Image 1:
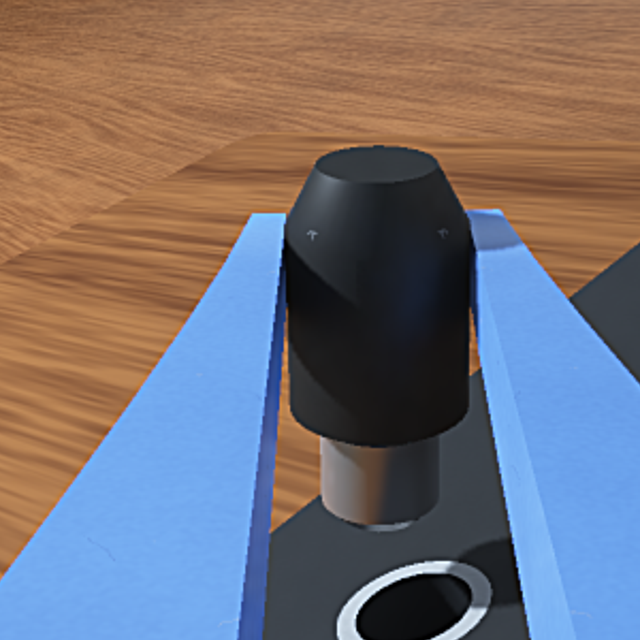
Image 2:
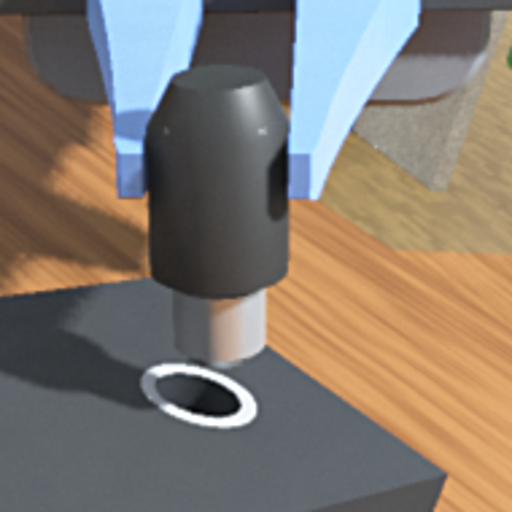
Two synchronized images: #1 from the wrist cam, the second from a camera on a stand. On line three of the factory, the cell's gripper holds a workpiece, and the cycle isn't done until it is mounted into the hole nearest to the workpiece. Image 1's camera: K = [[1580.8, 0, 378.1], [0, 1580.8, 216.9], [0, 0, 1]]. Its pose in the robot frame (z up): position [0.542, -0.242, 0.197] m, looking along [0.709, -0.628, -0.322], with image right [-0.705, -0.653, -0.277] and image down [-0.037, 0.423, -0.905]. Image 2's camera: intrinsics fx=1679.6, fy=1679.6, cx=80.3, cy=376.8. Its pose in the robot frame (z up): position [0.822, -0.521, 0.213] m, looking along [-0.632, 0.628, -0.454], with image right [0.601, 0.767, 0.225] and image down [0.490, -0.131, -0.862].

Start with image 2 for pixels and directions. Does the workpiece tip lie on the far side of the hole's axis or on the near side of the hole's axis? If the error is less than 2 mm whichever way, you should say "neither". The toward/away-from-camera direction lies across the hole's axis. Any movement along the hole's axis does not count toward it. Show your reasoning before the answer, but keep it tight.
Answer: Image 2: leading end at x=219, y=354, hole at x=198, y=395
Image 1: leading end at x=380, y=510, hole at x=413, y=609
Let g be the gap along the axis, d the offset away from image 2's camera, and s the offset to the right in image 2
s ≈ 1.2 mm
In image 2 it looks 6.7 mm out along the axis: 0.89 g + 0.45 d = 6.7
In image 1 it looks 11.9 mm out along the axis: 0.84 g - 0.53 d + 0.11 s = 11.9
Solving: g = 10.4 mm, d = -5.7 mm
=> Near side

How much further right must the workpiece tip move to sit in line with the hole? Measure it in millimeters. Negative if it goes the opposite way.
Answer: -1.2
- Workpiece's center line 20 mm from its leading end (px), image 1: x=378, y=355
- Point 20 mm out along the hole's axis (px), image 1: x=365, y=462
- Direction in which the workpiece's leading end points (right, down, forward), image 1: [0.01, 0.94, 0.34]
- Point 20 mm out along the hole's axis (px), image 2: x=232, y=282
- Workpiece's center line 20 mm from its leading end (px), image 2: x=218, y=230
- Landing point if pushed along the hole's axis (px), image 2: x=201, y=413
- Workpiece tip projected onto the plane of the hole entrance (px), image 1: x=404, y=583
